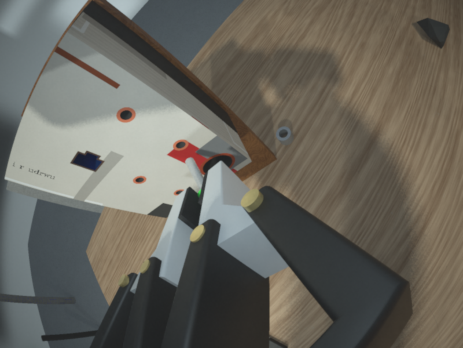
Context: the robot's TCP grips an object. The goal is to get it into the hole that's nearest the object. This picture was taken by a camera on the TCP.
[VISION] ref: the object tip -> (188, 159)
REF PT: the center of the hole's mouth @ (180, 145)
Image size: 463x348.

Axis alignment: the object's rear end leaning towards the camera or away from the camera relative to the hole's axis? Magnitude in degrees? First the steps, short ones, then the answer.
Tip at (188, 159)
10 mm back along its center line: (197, 176)
If it were straight, that would be at (194, 177)
The difference has a component of 0.2 px towards the camera
At about 1.2 px/mm, that's 0.2 / 1.2 = 0.2 mm
Its rear end leans asin(0.2 / 10) = 1° that way, so its tip points away from the camera
Answer: 1° towards

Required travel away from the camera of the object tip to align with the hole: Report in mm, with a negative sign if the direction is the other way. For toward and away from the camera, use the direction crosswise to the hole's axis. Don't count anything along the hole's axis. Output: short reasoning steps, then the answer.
Tip at (188, 159), hole at (180, 145)
Gap along the axis ≈ 7.6 mm
Pushed straight in, it lands at (184, 147)
Its miss has a component of 3.5 px away from the camera
Scale that way ≈ 1.36 px/mm
Offset = 3.5 / 1.36 = 2.6 mm
Answer: -2.6
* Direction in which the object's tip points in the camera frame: [-0.49, -0.74, 0.46]
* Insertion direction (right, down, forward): [-0.35, -0.81, 0.47]
